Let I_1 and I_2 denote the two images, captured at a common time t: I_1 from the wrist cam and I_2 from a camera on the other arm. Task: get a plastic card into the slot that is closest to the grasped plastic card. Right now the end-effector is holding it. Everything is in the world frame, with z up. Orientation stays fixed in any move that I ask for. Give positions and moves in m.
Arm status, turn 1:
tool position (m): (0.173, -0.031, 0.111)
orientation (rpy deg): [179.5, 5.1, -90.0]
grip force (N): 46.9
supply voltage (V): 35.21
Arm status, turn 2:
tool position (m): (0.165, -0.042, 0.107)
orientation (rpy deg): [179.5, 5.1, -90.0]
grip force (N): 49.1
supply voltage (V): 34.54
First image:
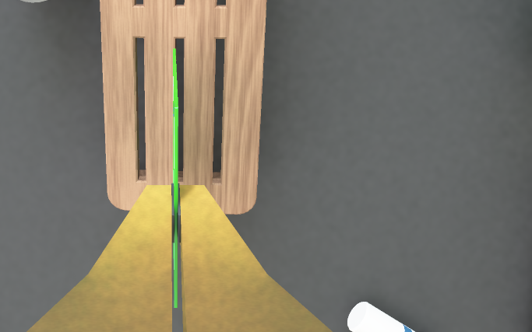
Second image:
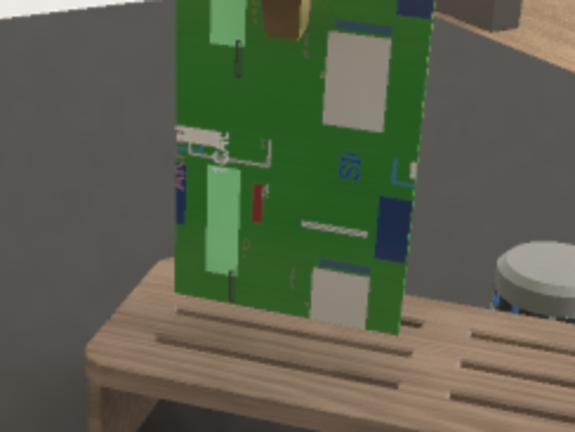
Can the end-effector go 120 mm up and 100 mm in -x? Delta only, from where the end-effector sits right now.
(-0.100, 0.000, 0.120)

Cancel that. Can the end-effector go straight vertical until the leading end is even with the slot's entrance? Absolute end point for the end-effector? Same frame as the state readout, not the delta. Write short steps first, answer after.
Now at (0.165, -0.042, 0.107)
Move by (0.000, 0.000, -0.003)
x: 0.165 + 0.000 = 0.165
y: -0.042 + 0.000 = -0.042
z: 0.107 - 0.003 = 0.104
Answer: (0.165, -0.042, 0.104)
